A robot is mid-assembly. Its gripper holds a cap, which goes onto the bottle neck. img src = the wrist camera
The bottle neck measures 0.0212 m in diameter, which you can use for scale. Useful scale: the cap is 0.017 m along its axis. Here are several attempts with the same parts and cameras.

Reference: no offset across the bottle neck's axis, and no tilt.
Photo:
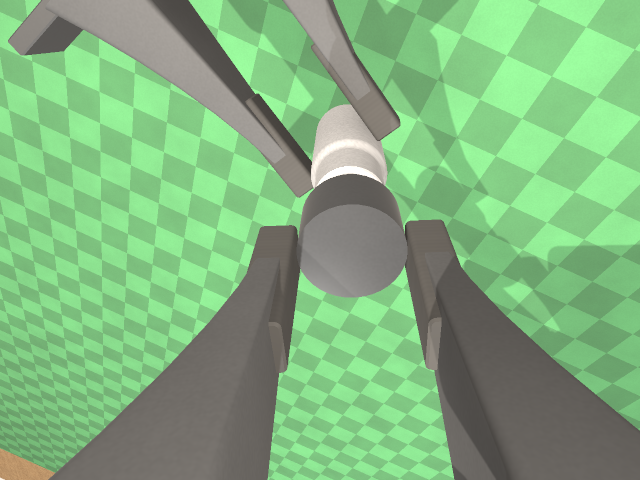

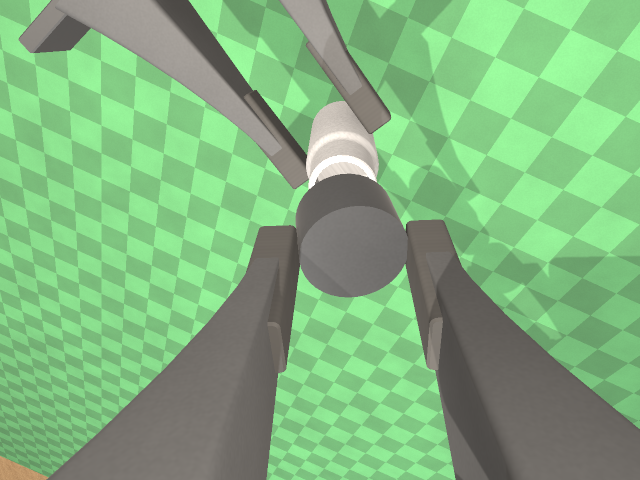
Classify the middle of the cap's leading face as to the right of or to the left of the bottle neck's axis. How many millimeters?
0 mm

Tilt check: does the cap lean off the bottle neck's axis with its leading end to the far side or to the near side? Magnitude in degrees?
near side, 3°
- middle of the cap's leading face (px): x=344, y=218
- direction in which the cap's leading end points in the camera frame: [-0.10, -0.55, 0.83]
